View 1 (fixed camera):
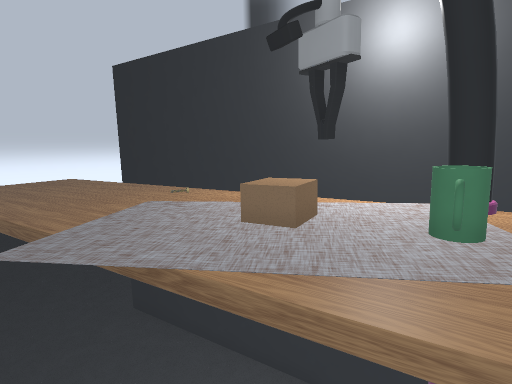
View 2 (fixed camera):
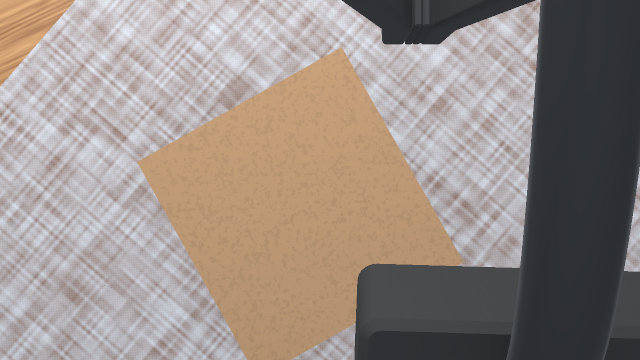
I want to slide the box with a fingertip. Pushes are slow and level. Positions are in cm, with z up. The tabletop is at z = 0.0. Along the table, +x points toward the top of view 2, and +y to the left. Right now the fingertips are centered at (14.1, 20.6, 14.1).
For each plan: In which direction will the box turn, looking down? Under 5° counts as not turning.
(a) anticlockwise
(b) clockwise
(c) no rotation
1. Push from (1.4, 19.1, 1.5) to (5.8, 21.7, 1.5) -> a
